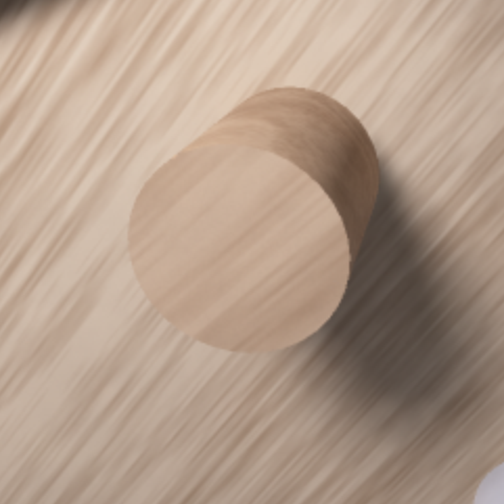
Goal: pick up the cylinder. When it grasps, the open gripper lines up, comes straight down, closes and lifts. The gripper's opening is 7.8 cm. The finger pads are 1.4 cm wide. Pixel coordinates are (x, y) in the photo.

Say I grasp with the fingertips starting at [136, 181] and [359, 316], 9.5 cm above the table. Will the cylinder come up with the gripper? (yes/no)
yes
